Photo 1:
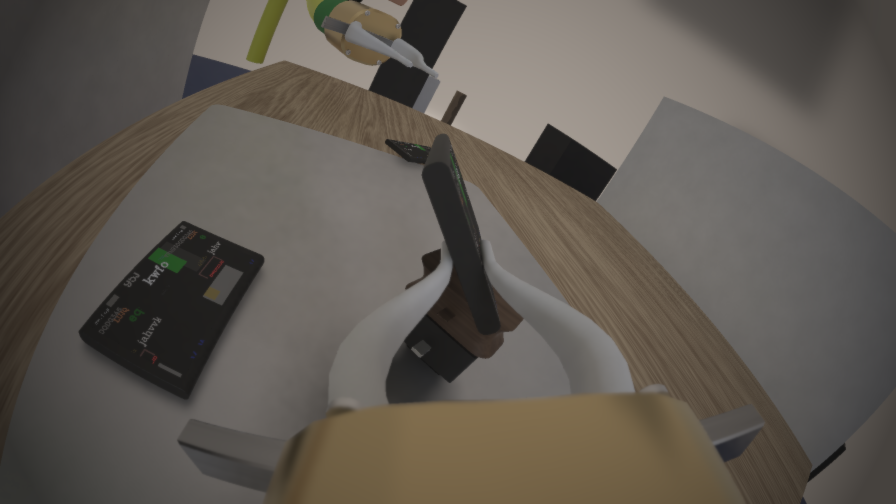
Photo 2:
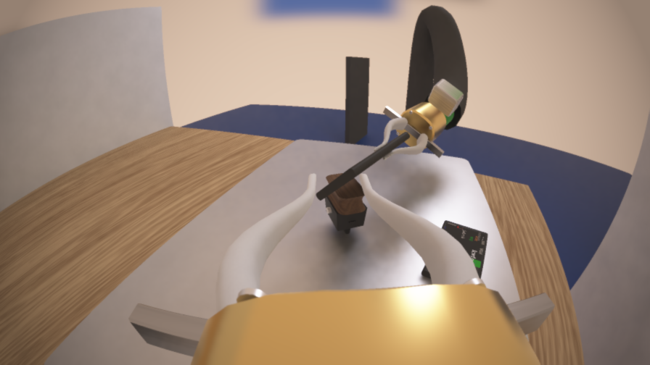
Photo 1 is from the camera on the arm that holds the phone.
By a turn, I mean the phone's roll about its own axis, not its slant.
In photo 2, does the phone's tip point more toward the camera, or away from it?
toward
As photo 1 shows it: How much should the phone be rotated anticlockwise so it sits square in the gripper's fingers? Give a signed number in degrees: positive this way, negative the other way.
-18.5
